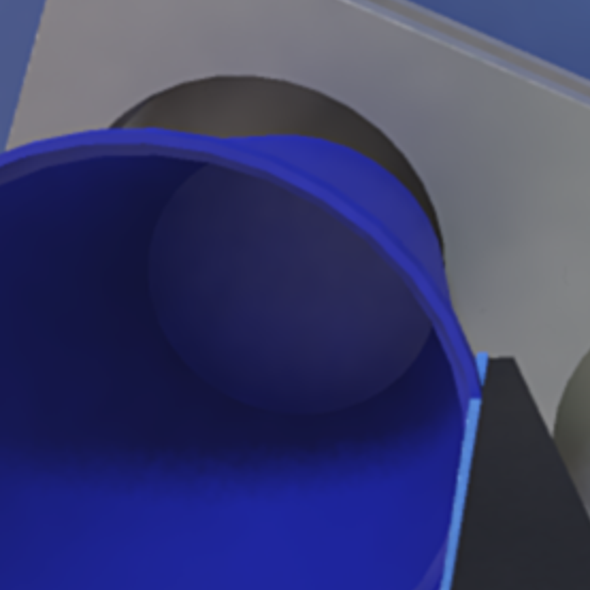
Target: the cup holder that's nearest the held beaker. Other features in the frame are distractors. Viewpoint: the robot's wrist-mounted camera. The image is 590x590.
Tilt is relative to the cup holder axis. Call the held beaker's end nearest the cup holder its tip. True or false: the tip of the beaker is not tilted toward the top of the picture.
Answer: True
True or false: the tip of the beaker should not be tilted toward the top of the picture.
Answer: False
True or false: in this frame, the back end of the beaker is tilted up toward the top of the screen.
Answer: True
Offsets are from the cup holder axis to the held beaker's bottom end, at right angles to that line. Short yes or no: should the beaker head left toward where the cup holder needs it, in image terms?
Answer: Yes
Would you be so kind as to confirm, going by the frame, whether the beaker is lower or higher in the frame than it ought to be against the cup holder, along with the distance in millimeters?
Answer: Lower, 2.4 mm
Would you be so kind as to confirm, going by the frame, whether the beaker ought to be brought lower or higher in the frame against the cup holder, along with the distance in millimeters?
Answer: Higher, 2.4 mm
